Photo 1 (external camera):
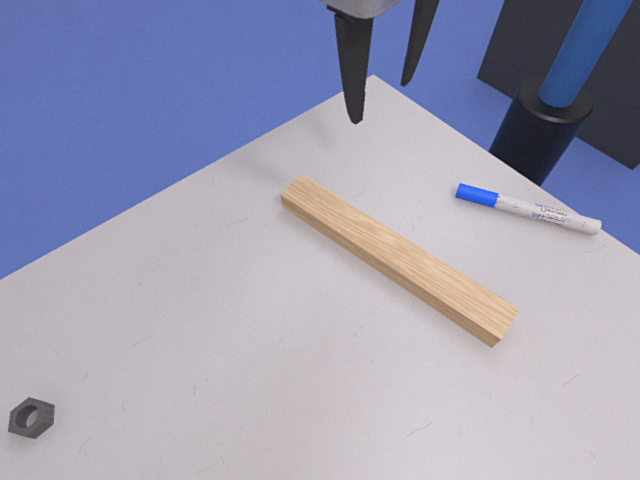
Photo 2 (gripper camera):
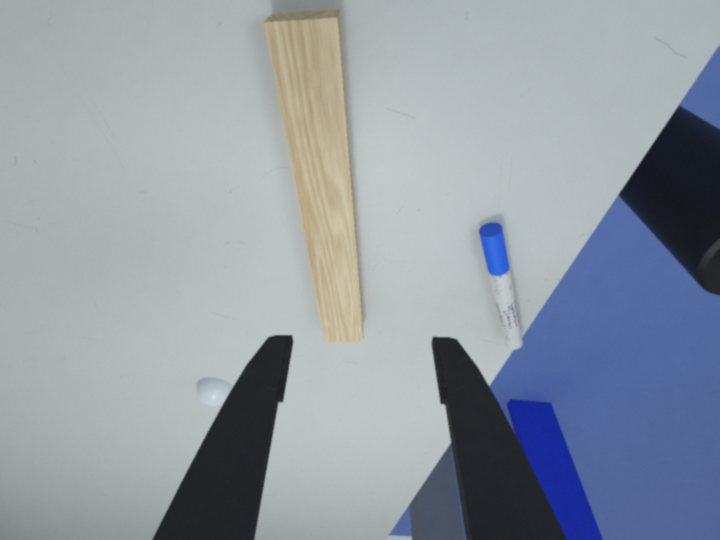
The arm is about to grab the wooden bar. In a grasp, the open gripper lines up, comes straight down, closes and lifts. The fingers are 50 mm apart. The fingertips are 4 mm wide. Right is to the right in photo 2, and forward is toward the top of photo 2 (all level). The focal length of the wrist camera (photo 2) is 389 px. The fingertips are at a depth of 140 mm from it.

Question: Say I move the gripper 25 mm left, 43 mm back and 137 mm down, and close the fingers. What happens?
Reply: It's held firmly, and lifts cleanly.
